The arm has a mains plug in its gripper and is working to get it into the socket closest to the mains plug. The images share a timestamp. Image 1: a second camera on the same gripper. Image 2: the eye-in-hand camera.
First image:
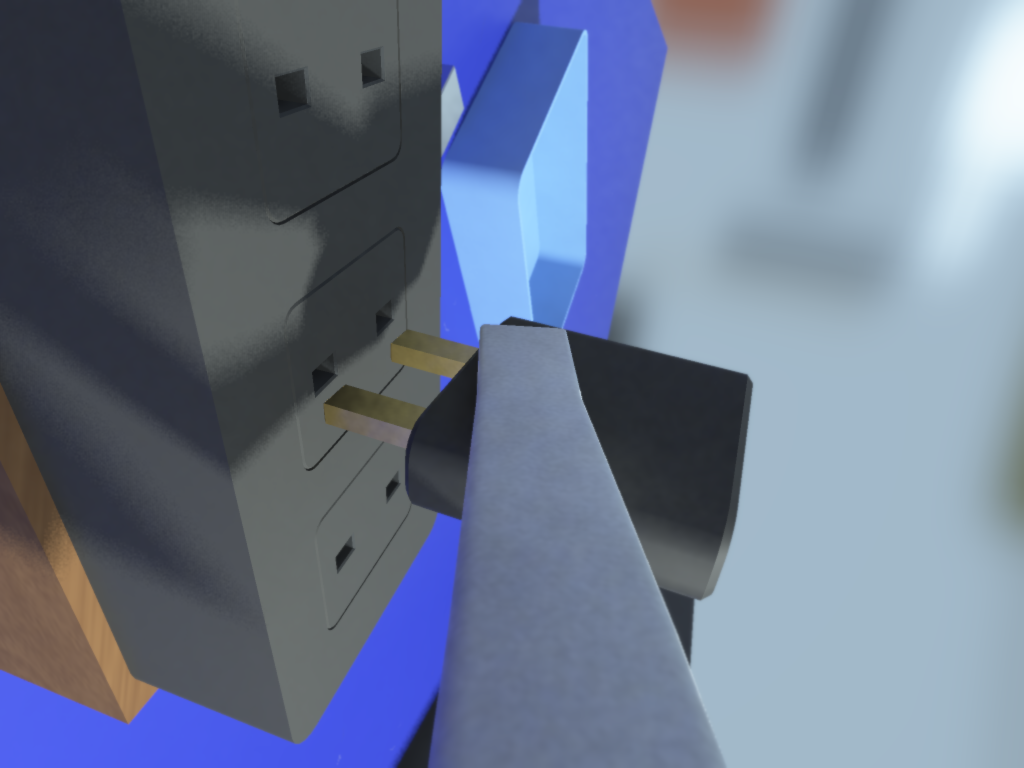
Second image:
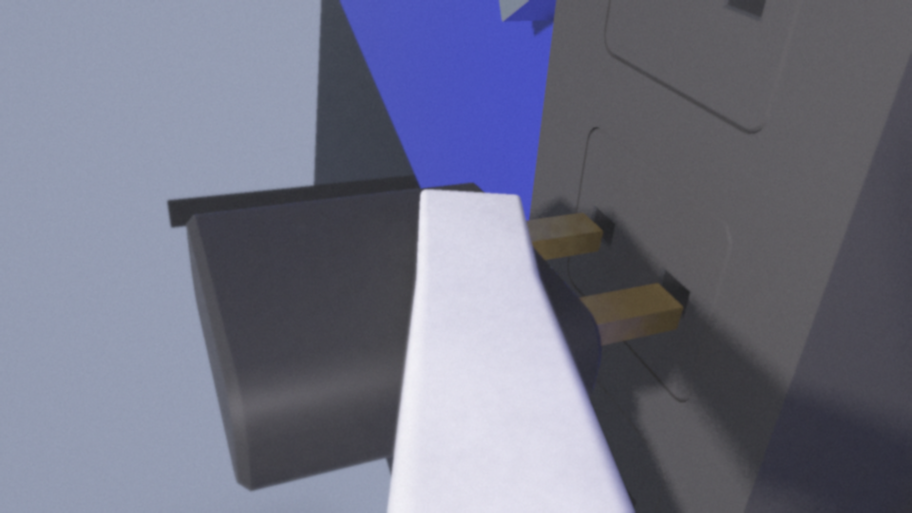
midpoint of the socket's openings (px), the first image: (357, 343)
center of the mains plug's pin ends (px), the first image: (367, 371)
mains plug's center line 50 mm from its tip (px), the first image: (642, 450)
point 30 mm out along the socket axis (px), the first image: (511, 380)
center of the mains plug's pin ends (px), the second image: (629, 265)
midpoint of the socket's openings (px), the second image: (634, 257)
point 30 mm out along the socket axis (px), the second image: (468, 283)
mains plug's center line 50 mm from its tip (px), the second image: (319, 319)
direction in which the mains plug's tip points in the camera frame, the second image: [0.92, -0.14, 0.36]
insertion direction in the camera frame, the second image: [0.93, -0.13, 0.33]
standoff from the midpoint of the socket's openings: 4.6 mm
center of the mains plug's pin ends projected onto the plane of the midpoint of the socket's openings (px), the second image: (653, 262)
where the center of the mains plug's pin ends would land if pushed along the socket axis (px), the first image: (344, 365)
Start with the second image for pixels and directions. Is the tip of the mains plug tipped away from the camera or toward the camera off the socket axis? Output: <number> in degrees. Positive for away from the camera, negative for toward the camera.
2
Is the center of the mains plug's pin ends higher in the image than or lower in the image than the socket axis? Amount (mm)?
lower, 1.2 mm
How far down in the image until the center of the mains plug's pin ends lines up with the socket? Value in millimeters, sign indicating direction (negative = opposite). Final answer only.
-1.2
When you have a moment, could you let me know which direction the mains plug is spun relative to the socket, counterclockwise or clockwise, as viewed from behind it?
Clockwise
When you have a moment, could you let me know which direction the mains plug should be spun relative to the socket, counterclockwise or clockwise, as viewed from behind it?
Counterclockwise
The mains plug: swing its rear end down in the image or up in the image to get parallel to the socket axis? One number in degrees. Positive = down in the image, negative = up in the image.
-1
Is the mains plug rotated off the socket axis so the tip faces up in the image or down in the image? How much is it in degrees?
up, 1 degree
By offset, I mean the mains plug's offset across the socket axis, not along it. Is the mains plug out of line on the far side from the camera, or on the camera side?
On the camera side, 5.2 mm.
